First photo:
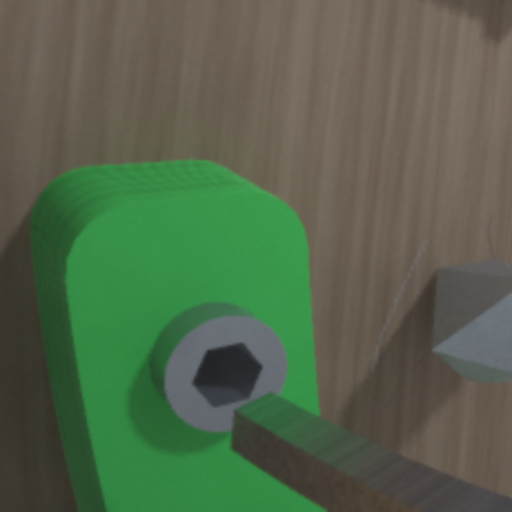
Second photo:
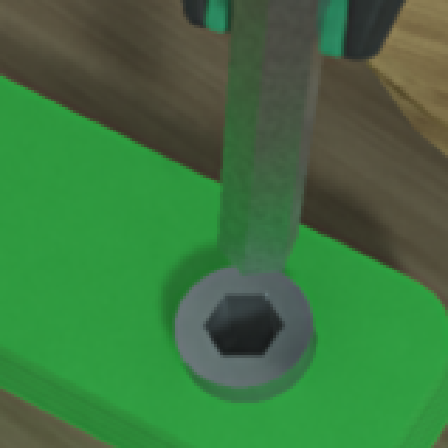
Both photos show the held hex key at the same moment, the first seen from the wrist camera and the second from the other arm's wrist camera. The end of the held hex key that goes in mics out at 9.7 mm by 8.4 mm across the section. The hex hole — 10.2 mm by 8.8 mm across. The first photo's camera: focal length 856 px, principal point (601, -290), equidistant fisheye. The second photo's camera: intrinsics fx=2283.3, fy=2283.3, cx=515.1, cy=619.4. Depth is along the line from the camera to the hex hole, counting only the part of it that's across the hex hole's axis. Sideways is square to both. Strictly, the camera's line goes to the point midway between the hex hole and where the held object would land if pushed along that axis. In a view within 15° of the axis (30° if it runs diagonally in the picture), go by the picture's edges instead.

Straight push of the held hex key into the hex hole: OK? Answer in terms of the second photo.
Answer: No. Swing the held hex key's rear end 8 deg left and 7 deg to the far side, pivoting on its tip. Roll it 11 deg clockwise, as seen from its rear end. Shift the held hex key 3.9 mm left and 1.7 mm to the near side. Then push it straight in.
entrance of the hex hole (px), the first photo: (228, 375)
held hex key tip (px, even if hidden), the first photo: (263, 429)
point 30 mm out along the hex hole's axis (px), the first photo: (381, 494)
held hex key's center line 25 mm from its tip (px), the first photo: (411, 508)
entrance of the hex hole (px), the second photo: (243, 325)
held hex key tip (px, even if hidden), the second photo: (257, 243)
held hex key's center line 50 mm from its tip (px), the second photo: (280, 20)
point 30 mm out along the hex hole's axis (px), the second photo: (210, 194)
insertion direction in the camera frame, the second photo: [0.01, 0.37, 0.93]
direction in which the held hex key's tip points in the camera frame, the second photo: [-0.15, 0.28, 0.95]
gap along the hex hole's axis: 15.1 mm
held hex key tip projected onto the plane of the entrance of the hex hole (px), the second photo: (271, 306)
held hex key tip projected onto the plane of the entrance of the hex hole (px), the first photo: (198, 370)
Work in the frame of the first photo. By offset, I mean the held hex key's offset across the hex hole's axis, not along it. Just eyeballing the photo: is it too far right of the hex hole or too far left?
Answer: It's too far left.
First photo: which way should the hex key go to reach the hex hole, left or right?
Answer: right
